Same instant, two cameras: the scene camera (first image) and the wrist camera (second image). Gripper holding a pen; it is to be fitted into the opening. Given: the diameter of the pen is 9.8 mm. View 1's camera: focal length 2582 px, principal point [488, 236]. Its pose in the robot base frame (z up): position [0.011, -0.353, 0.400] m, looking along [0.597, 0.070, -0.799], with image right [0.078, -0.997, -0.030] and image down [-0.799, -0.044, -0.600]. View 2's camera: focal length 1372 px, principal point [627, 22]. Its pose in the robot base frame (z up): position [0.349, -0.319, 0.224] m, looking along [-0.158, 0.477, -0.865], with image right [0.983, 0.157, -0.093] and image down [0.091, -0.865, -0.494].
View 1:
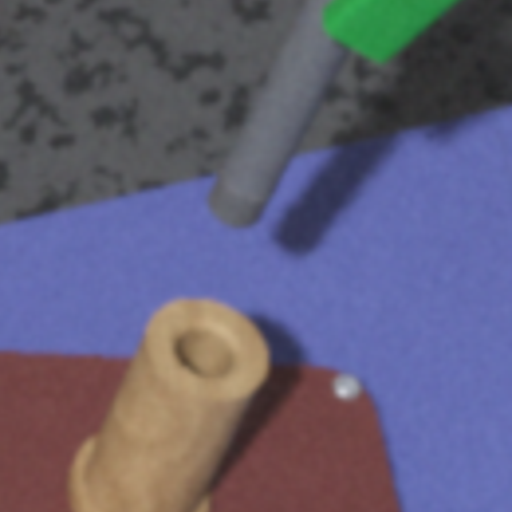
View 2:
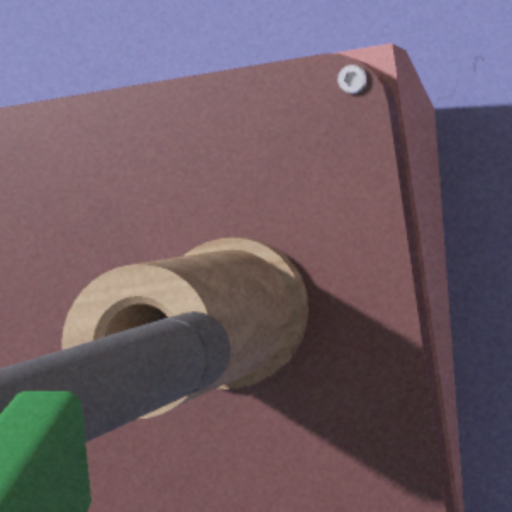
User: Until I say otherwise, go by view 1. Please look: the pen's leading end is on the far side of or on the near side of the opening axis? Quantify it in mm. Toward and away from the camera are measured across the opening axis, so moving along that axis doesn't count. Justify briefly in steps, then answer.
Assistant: View 1: leading end at [233, 209], opening at [207, 348]
View 2: leading end at [196, 349], opening at [136, 341]
Let g be the gap along the axis, d the offset away from view 1's camera, and s the offset to the right in view 1
s ≈ -6.1 mm
In view 1 it looks 23.0 mm out along the axis: 0.66 g + 0.75 d + 0.01 s = 23.0
In view 2 it looks -6.6 mm out along the axis: 0.37 g - 0.75 d + 0.54 s = -6.6
Solving: g = 19.2 mm, d = 13.9 mm
So: Far side, 13.9 mm

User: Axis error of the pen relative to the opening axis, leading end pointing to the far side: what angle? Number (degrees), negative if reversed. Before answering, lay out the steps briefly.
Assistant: Leading end at [233, 209]
30 mm back along its center line: [291, 95]
If it were straight, that would be at [287, 90]
The difference has a component of 3.0 px to the near side
At about 4.26 px/mm, that's 3.0 / 4.26 = 0.7 mm
Its back end leans asin(0.7 / 30) = 1° that way, so its leading end points to the far side
So: 1

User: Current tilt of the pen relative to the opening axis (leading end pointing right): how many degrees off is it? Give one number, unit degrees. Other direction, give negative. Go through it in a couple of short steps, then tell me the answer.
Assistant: Leading end at [233, 209]
30 mm back along its center line: [291, 95]
If it were straight, that would be at [287, 90]
The difference has a component of 5.3 px right
At about 6.28 px/mm, that's 5.3 / 6.28 = 0.8 mm
Its back end leans asin(0.8 / 30) = 2° that way, so its leading end points left
So: -2
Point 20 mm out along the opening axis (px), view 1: [242, 276]
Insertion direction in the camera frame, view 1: [-0.36, 0.63, 0.69]
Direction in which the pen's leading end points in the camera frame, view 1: [-0.38, 0.60, 0.71]
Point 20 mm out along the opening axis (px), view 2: [76, 359]
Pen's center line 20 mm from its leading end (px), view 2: [130, 374]
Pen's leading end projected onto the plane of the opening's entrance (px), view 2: [242, 332]
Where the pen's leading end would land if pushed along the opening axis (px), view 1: [200, 278]
